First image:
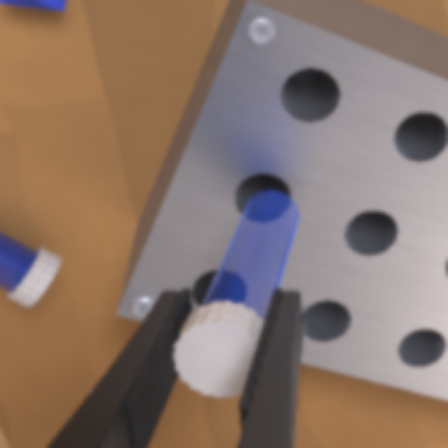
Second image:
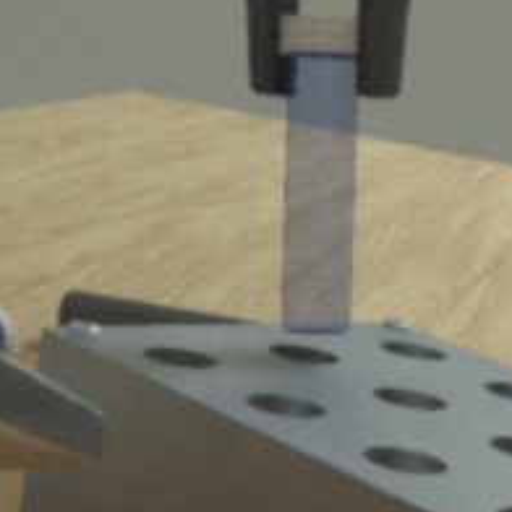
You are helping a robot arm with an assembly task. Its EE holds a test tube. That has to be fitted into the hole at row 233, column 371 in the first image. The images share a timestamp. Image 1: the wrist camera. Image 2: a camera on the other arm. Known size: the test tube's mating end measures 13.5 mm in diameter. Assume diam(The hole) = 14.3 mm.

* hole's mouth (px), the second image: [409, 398]
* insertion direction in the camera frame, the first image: [-0.18, -0.43, 0.88]
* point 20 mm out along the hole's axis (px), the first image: [381, 277]
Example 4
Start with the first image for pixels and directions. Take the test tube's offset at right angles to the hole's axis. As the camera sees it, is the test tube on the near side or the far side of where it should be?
the near side
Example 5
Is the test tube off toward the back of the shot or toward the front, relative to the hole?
Toward the front
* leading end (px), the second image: [315, 331]
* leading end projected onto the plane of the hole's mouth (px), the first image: [272, 202]
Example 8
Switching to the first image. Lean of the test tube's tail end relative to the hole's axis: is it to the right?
no
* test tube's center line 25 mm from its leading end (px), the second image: [319, 203]
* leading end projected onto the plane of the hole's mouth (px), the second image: [311, 357]
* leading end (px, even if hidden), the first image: [272, 213]
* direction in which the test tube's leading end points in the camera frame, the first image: [0.00, -0.37, 0.93]
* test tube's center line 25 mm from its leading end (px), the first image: [254, 264]
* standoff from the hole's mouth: 5.3 mm
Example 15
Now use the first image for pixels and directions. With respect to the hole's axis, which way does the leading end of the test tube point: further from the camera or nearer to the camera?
further
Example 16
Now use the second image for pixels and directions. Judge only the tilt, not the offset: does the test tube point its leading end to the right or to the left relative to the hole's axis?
right
